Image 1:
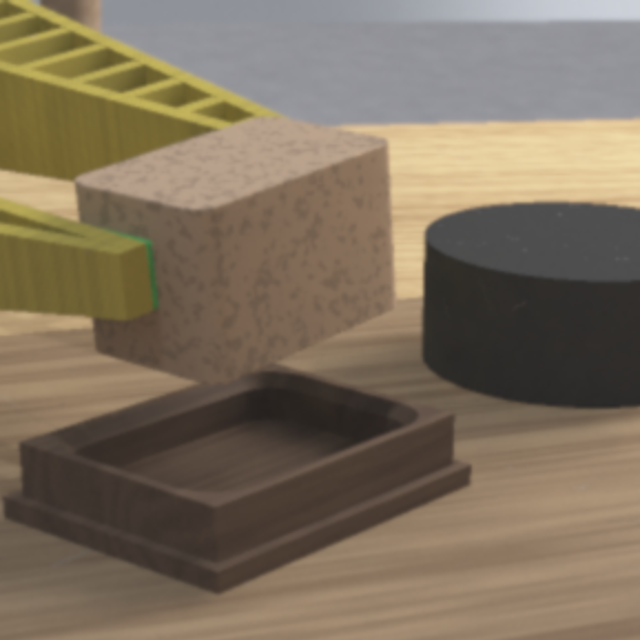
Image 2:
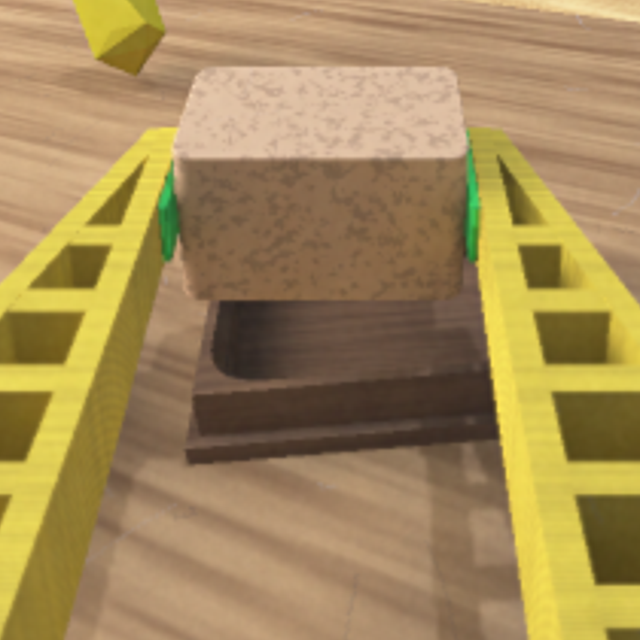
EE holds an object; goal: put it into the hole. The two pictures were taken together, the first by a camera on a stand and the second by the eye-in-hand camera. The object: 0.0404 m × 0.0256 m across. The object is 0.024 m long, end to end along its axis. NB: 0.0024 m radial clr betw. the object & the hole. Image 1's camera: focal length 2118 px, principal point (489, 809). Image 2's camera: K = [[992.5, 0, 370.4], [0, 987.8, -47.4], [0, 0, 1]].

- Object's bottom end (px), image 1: (249, 327)
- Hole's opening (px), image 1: (243, 427)
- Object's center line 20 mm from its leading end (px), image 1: (237, 189)
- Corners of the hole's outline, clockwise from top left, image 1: (56, 441), (268, 370), (420, 413), (214, 493)
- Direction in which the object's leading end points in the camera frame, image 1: [0.02, 0.84, 0.54]
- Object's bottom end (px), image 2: (326, 243)
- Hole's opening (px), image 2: (369, 291)
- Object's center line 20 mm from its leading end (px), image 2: (324, 132)
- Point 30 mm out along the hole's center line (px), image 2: (351, 133)
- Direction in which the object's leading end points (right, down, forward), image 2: [0.00, 0.92, 0.38]
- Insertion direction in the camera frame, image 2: [0.09, 0.92, 0.37]
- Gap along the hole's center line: 12.9 mm
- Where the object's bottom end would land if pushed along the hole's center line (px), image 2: (335, 309)
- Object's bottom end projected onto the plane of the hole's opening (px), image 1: (250, 413)
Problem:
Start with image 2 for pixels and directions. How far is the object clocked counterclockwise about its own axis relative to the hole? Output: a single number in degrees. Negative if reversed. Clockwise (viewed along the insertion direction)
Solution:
-1
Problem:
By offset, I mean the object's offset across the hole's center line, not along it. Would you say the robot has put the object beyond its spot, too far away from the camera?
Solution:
No
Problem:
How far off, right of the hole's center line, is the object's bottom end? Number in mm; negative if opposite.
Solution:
-5.8
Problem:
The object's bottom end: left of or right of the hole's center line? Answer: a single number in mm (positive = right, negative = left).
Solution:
-5.8
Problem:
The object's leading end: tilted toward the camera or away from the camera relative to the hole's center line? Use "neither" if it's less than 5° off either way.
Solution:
neither
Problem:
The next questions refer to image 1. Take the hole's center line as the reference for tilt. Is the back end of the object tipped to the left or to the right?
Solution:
left
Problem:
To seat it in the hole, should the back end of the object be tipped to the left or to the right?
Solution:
right
